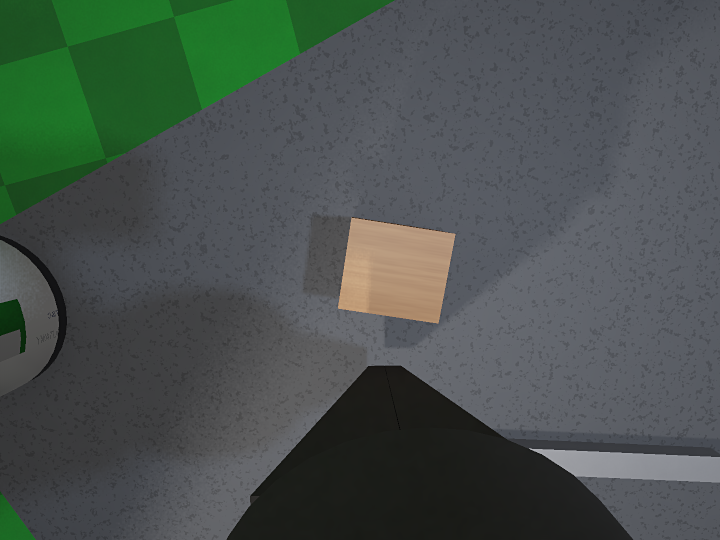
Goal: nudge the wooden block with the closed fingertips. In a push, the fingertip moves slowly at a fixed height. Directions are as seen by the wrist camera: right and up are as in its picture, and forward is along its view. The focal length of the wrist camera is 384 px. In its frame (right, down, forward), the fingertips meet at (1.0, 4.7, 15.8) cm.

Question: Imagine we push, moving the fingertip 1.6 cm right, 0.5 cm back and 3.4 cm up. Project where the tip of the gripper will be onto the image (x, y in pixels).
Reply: (425, 300)

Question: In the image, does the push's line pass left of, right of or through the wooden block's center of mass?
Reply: Right of it

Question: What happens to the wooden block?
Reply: It slides, and turns counterclockwise by about 25° (seen from above).

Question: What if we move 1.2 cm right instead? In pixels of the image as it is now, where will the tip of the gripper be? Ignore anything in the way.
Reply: (414, 382)

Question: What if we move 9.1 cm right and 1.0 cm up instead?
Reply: (605, 359)

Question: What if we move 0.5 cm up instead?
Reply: (384, 370)

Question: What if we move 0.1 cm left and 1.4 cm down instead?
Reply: (381, 417)
